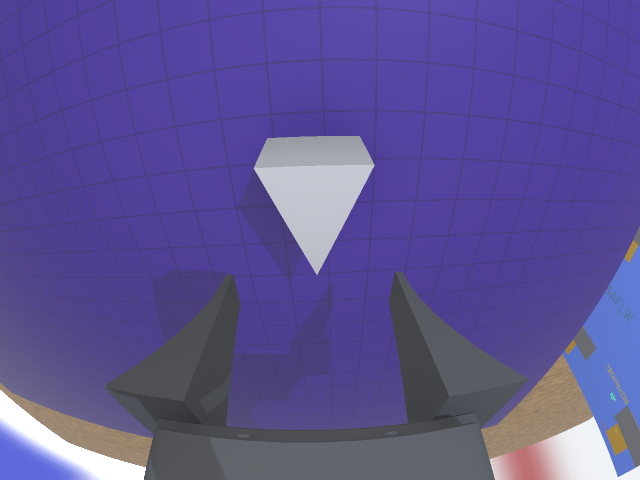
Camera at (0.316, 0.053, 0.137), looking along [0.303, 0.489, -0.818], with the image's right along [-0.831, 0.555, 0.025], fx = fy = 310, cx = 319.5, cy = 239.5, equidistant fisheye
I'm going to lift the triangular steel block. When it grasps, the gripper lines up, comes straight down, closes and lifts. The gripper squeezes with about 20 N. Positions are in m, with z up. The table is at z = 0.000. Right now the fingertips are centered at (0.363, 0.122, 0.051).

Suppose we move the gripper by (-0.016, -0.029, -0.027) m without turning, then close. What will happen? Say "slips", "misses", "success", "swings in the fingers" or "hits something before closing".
success

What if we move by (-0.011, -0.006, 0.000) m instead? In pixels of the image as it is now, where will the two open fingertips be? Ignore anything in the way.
(247, 267) and (411, 264)
